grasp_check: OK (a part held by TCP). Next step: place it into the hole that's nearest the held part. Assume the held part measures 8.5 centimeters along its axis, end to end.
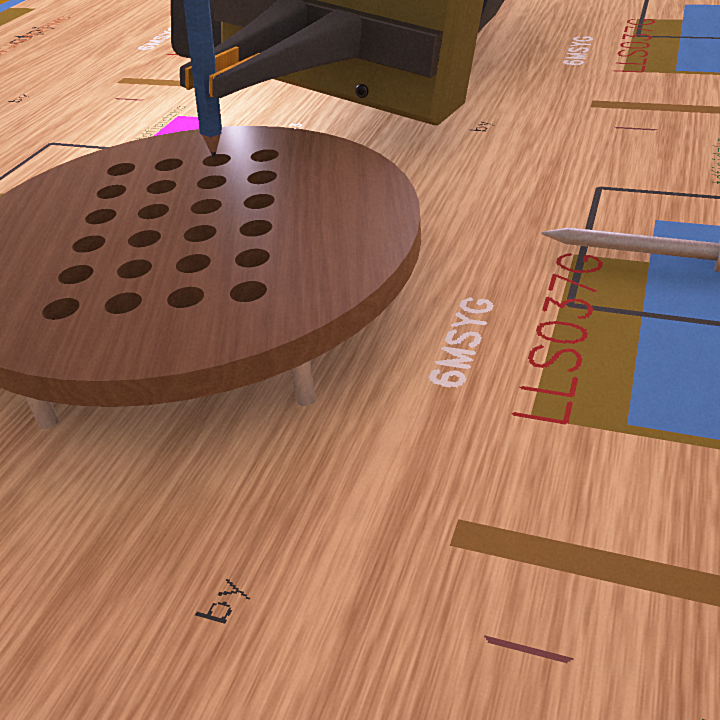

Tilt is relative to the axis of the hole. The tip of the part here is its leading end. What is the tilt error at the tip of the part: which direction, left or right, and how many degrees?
Left, 5°

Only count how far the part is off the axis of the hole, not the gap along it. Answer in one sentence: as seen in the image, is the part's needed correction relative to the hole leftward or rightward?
Its needed correction is rightward.

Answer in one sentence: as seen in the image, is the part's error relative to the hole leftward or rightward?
Its error is leftward.

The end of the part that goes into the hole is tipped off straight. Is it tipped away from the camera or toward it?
away

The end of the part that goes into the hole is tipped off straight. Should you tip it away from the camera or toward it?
toward
